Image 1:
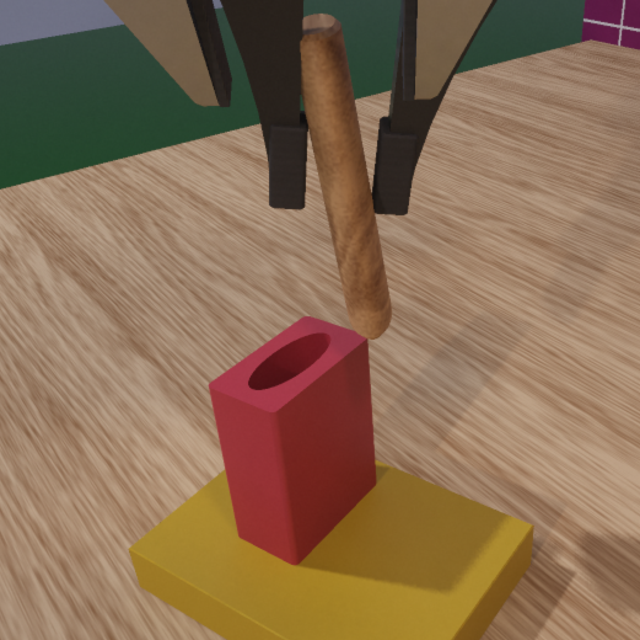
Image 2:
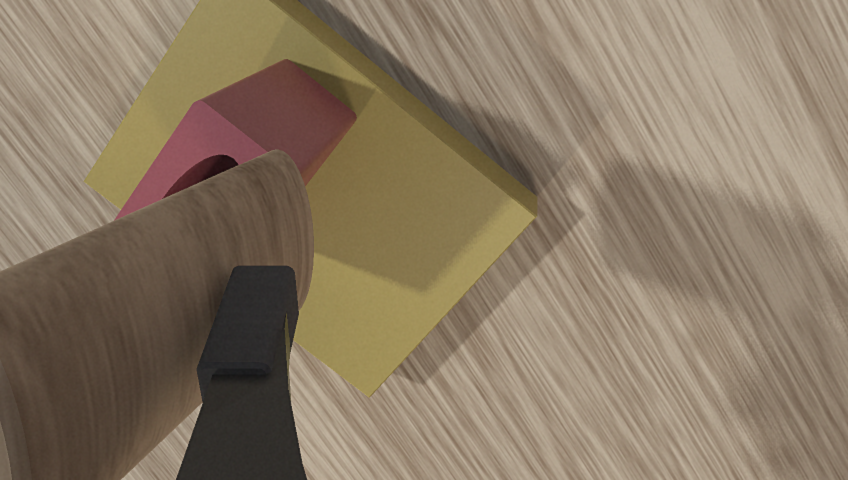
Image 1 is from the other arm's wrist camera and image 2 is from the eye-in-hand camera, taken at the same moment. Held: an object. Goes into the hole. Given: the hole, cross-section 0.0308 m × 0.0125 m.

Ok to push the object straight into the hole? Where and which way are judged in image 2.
No. Tilt the object's tail end 7 degrees right and 3 degrees down in the image, pivoting on its tip. Roll it 39 degrees clockwise, as seen from its tail end. Shift the object 22 mm left and 2 mm down in the image. Then slide it straight in.
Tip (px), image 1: x=370, y=313
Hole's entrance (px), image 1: x=291, y=360
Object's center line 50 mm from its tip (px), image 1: x=333, y=122
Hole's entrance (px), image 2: x=189, y=218
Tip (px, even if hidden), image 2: x=284, y=233
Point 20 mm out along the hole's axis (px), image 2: x=141, y=257
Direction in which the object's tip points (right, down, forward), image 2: [0.25, -0.29, 0.93]
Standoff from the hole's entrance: 11 mm
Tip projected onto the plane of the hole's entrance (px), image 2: x=302, y=213
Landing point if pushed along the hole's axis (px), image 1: x=372, y=349
